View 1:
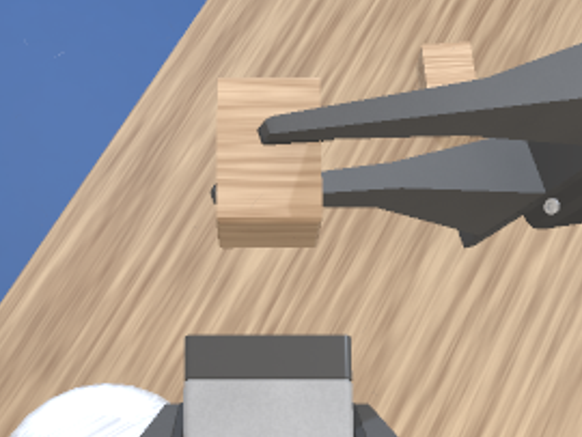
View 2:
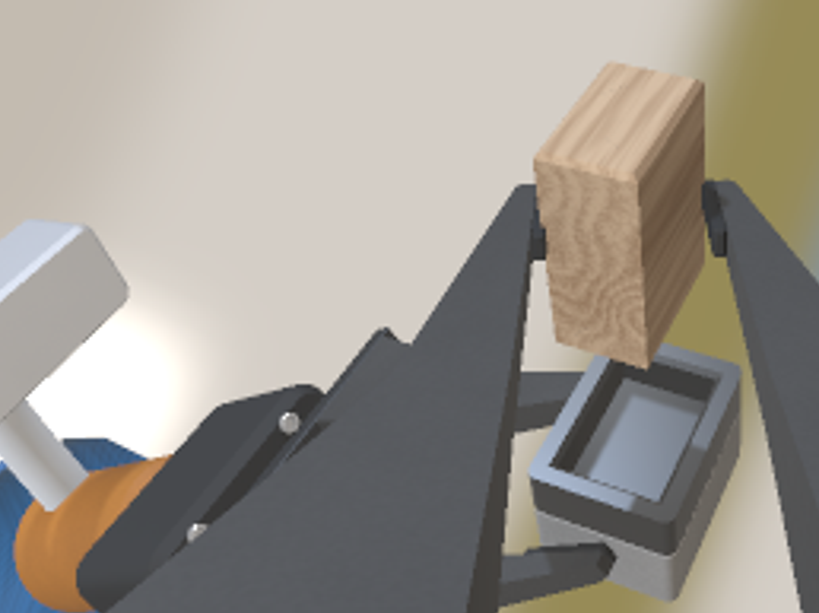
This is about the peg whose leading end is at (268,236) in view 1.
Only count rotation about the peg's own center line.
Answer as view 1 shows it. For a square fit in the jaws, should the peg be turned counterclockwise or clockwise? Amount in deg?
25° clockwise
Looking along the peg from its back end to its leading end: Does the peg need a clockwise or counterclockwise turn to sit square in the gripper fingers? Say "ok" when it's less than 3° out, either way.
Counterclockwise
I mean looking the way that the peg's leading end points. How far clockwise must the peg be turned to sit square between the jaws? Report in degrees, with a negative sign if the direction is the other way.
-25
